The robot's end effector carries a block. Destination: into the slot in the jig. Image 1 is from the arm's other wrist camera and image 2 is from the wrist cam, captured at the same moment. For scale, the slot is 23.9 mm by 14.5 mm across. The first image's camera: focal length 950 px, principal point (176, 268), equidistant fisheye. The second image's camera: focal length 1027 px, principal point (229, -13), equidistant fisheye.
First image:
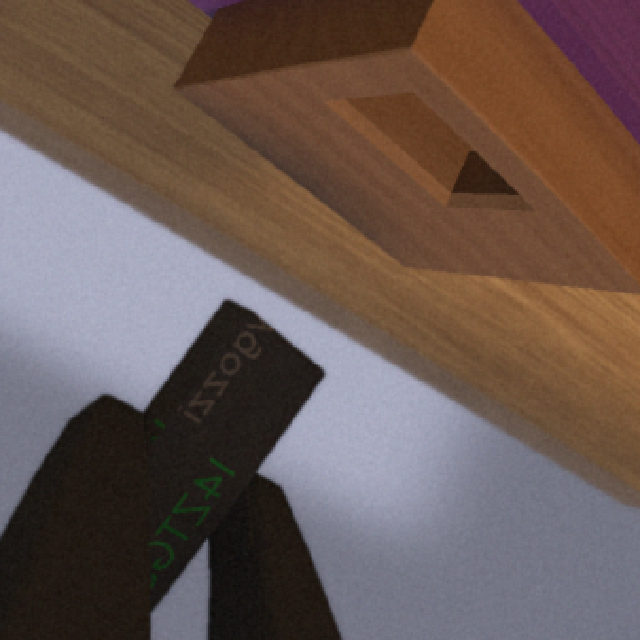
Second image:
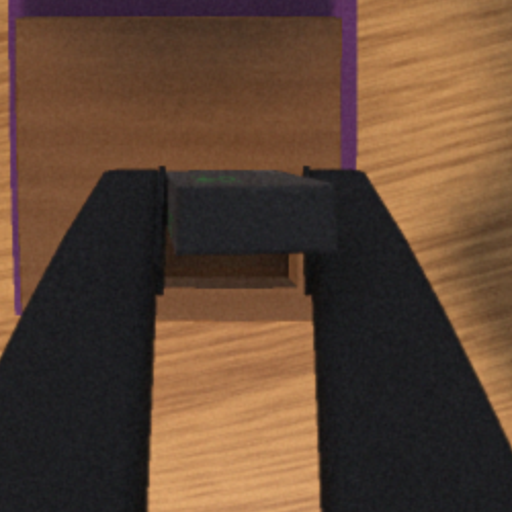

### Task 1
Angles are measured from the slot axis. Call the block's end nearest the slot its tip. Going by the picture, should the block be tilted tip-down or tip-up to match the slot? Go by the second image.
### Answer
tip-up
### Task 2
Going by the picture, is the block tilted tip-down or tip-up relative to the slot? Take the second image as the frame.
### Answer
tip-down
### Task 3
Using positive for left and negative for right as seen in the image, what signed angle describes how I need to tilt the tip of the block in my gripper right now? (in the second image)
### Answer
-5.2°
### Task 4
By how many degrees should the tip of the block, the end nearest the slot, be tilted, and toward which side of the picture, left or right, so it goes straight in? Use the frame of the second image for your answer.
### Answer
5.2° to the right
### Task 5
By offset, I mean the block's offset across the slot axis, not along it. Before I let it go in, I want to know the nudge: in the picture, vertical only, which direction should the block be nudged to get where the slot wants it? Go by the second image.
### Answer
Down
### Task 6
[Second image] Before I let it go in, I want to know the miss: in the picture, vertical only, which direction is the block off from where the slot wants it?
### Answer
Up
